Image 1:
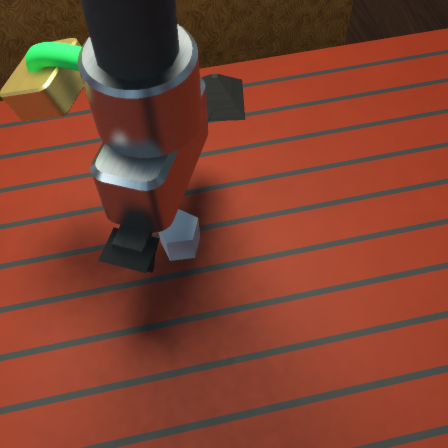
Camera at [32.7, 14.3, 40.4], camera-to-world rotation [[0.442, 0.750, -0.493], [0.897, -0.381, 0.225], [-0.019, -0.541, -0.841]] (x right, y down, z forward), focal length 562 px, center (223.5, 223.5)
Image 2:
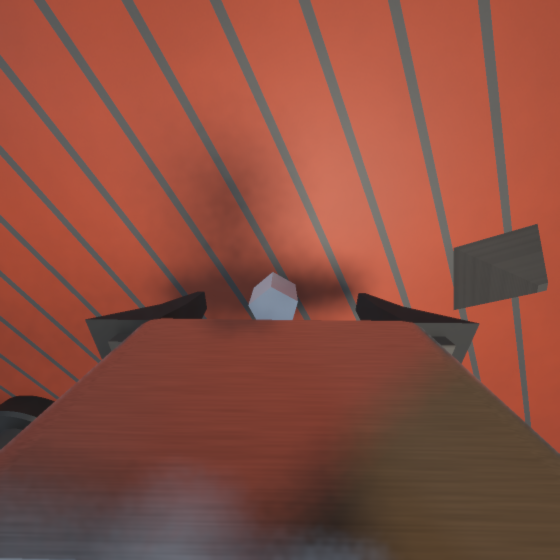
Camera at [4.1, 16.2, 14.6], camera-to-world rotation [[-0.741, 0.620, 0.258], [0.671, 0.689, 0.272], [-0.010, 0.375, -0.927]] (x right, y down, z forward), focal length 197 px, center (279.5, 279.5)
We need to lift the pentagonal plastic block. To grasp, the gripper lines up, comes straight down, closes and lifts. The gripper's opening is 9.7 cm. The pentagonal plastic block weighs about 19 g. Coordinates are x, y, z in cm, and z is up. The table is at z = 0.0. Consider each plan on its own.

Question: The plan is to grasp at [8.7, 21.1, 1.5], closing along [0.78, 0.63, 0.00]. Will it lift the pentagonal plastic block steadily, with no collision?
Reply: Yes.

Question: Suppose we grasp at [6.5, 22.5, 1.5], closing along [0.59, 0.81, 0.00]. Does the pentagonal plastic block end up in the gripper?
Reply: No.

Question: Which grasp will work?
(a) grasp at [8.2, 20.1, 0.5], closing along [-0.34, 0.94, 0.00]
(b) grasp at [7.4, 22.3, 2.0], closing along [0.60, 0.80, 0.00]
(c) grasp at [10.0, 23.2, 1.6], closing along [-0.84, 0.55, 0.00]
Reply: (a)
